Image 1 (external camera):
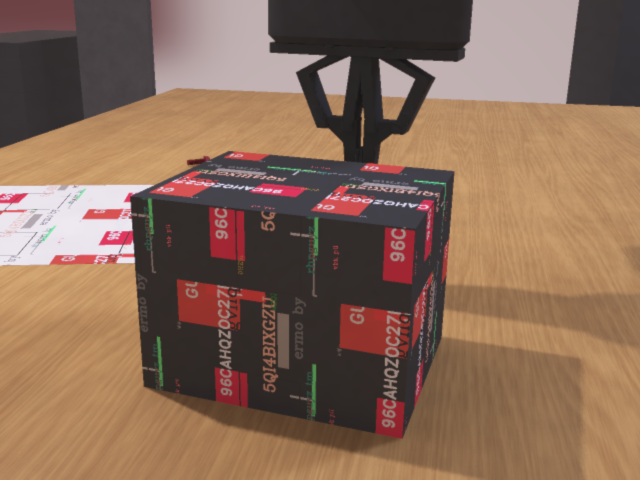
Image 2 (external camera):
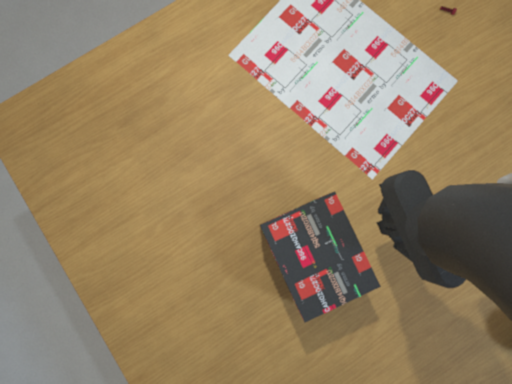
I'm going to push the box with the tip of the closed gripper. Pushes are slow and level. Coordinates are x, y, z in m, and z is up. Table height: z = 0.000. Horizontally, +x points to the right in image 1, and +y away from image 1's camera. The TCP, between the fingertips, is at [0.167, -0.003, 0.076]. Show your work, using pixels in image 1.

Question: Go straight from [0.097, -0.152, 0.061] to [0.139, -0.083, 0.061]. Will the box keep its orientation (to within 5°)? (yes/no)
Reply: Center of mass: [304, 275]
Path: [205, 303] to [311, 247]
Looking along the push, its line passes 0.001 m right of the center of mass.
That leaves almost no lever to turn it.
Answer: yes
